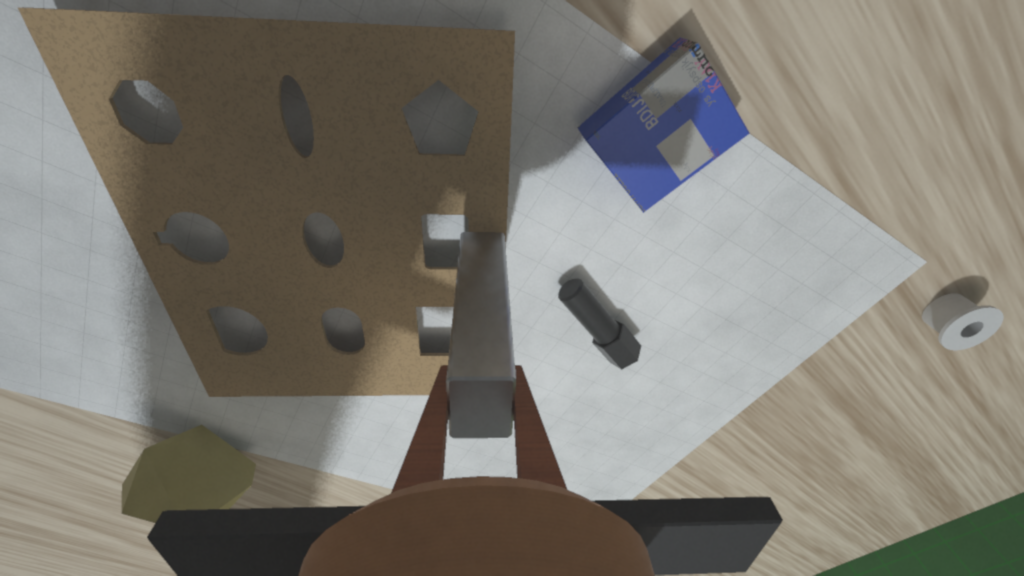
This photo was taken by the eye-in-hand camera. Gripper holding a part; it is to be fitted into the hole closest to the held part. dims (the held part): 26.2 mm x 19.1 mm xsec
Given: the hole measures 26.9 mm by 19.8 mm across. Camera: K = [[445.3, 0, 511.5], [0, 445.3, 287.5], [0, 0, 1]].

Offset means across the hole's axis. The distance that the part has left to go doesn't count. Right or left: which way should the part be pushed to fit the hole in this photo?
It should be pushed to the left.

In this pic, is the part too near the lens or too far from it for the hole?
Too far

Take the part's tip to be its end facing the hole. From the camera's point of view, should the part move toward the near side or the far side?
Toward the near side.

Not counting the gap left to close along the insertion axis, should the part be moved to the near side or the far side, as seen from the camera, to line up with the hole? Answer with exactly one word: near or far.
near
